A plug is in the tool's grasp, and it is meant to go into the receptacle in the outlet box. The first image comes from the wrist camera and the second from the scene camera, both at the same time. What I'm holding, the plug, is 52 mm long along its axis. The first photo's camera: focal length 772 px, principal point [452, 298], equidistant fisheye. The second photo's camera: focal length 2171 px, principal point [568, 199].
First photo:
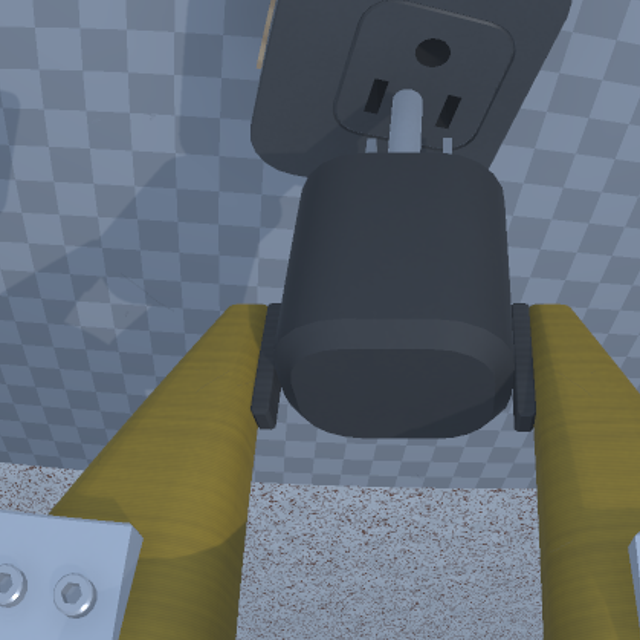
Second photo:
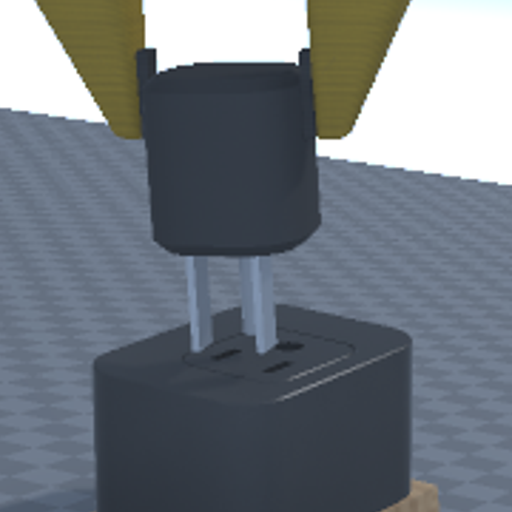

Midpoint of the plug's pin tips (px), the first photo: [409, 127]
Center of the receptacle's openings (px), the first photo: [421, 81]
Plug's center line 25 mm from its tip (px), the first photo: [402, 238]
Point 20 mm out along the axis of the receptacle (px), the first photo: [427, 163]
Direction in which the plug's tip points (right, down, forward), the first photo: [0.00, -0.78, 0.62]
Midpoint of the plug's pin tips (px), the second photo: [245, 341]
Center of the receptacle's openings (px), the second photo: [269, 354]
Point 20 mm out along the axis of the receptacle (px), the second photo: [268, 253]
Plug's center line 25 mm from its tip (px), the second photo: [236, 211]
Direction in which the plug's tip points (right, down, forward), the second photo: [0.04, 0.98, 0.20]
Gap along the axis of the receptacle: 4.2 mm
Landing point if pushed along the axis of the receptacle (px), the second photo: [245, 362]
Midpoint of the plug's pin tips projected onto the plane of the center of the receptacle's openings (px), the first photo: [408, 111]
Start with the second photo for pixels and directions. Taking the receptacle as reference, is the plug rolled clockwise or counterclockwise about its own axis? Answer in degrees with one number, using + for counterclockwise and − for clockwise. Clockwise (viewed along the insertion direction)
19
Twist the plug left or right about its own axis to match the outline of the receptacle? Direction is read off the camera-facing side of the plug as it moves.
Left
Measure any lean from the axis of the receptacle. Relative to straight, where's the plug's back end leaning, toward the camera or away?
It's leaning away from the camera.
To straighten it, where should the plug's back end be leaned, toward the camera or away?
It should be leaned toward the camera.
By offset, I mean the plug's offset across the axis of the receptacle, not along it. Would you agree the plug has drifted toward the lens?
Yes
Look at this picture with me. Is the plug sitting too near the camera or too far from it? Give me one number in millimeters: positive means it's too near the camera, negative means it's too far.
+5.1 mm
